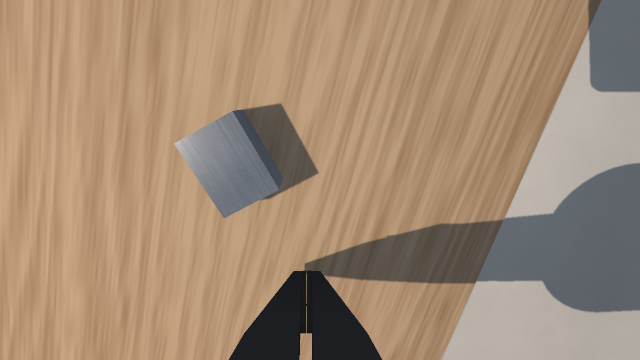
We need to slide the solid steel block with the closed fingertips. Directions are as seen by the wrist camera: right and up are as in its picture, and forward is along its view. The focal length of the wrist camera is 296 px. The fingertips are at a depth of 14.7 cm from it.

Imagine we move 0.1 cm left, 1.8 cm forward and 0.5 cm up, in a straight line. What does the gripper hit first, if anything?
The table

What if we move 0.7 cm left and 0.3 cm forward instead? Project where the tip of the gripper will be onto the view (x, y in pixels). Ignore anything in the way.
(293, 272)

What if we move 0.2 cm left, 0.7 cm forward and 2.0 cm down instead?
(303, 308)
